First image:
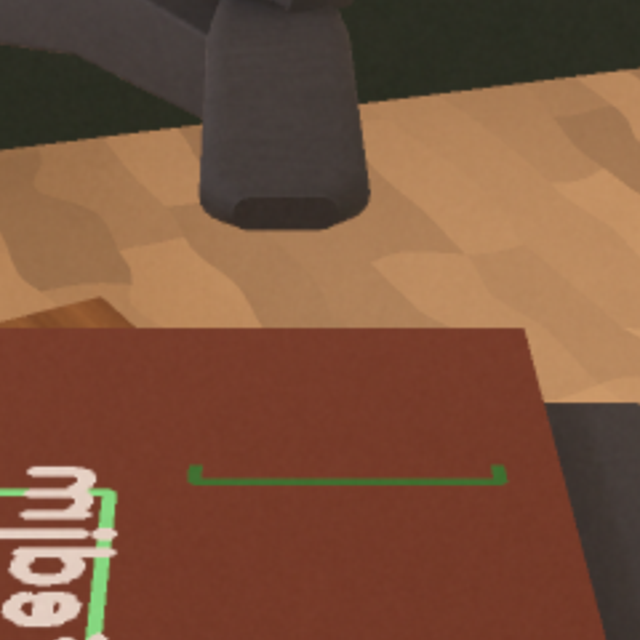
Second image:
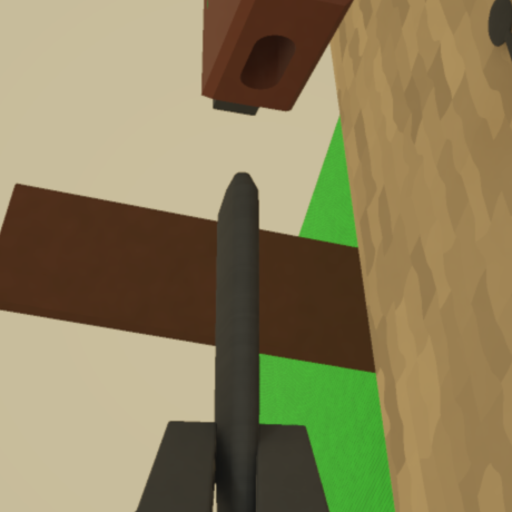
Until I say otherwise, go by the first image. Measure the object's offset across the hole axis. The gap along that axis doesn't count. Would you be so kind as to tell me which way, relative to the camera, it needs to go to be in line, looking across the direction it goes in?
Away from the camera
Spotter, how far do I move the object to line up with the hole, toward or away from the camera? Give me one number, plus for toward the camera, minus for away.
-5 mm
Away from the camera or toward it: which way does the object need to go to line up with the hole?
away
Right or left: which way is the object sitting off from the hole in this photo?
right
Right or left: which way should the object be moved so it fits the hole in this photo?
left
